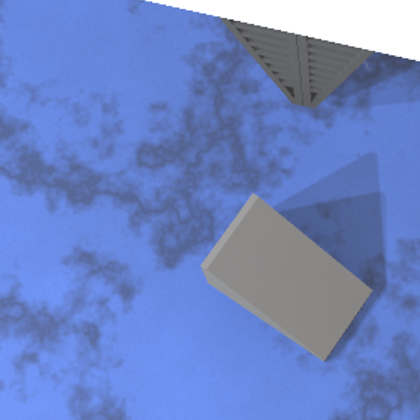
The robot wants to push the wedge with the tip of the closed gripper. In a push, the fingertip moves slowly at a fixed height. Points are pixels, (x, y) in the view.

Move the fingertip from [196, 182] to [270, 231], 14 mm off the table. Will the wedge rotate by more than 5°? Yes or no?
Yes
